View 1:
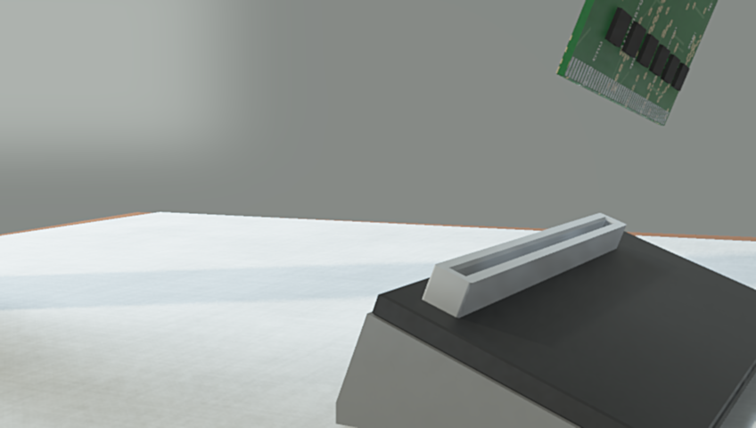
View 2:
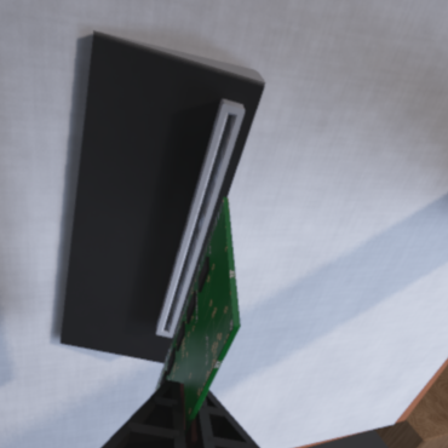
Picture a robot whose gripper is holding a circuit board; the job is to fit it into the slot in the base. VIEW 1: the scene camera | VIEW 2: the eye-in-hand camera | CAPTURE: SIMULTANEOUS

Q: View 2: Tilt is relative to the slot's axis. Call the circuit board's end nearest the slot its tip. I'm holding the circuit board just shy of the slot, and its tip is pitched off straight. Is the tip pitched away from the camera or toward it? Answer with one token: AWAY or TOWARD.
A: TOWARD

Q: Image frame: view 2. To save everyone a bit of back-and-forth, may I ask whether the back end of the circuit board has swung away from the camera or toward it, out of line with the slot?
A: Away

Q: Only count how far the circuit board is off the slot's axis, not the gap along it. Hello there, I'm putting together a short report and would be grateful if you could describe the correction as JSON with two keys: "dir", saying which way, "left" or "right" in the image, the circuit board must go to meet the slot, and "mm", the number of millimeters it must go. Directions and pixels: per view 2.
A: {"dir": "right", "mm": 3.6}

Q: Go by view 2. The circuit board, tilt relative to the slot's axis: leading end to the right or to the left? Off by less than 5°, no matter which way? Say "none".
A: none

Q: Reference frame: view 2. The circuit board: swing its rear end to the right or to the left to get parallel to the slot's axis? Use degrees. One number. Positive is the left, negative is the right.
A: -1

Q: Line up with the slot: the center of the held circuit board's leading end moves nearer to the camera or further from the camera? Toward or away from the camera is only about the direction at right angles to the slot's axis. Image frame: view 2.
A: nearer
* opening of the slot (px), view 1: (549, 240)
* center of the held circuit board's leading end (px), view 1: (620, 105)
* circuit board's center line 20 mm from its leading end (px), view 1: (655, 21)
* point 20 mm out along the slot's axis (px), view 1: (582, 157)
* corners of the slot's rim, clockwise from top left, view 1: (457, 267), (604, 218), (612, 222), (468, 272)
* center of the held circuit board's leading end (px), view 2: (184, 313)
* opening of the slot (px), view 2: (192, 241)
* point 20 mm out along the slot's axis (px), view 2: (193, 267)
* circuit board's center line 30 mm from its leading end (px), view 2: (182, 377)
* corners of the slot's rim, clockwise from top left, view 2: (226, 119), (233, 121), (168, 329), (163, 328)
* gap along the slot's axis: 32.4 mm
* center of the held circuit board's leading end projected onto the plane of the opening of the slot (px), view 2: (184, 267)
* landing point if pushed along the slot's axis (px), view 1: (568, 235)

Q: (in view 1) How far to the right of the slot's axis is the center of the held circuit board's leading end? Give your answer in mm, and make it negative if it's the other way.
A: 3.5

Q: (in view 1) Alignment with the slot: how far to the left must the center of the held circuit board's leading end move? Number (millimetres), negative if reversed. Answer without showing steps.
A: 3.5
